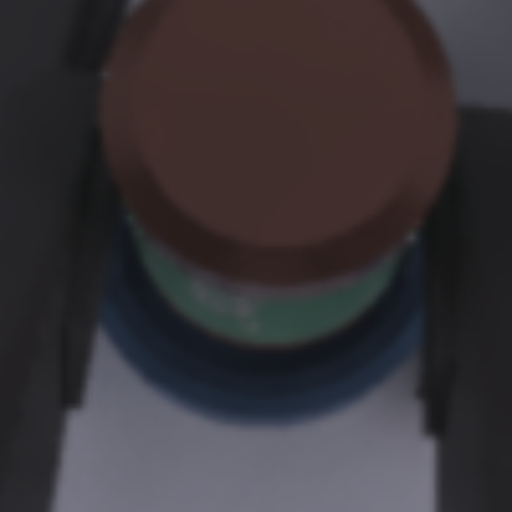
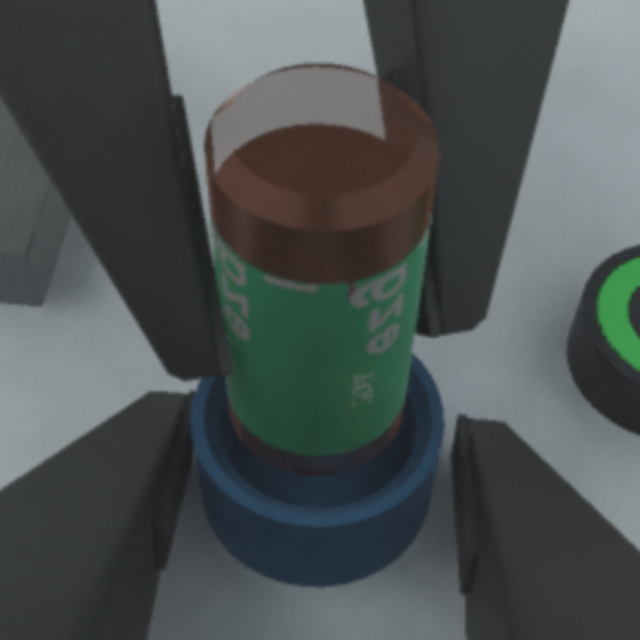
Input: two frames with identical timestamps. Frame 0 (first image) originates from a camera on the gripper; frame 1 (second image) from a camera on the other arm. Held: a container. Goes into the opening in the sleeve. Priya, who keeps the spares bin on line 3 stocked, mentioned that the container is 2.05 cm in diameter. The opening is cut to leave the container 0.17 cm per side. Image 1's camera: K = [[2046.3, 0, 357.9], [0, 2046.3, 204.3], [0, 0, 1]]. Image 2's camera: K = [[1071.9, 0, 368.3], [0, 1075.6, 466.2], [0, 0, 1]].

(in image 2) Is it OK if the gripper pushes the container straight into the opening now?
Yes. It's lined up and straight, so slide it straight in.

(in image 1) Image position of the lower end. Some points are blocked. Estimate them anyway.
(271, 217)

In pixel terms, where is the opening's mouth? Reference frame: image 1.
(266, 219)

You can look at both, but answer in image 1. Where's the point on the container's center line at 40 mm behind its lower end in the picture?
(279, 111)

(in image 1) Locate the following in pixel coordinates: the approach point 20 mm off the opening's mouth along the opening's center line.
(270, 174)

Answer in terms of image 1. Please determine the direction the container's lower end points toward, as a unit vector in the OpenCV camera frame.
[-0.05, 0.16, 0.99]

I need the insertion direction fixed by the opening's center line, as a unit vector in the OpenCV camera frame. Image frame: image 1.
[-0.06, 0.16, 0.99]

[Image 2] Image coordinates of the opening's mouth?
(318, 414)

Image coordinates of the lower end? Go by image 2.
(316, 411)

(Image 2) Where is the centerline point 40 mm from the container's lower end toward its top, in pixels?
(322, 150)

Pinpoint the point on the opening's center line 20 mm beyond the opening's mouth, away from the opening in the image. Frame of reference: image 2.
(321, 305)

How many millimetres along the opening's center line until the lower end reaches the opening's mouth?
0.9 mm

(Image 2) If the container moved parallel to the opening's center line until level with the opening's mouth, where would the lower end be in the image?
(316, 415)

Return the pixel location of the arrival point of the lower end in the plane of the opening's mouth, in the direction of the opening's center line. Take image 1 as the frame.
(270, 219)

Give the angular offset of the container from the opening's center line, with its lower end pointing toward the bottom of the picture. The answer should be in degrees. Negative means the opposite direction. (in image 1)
0
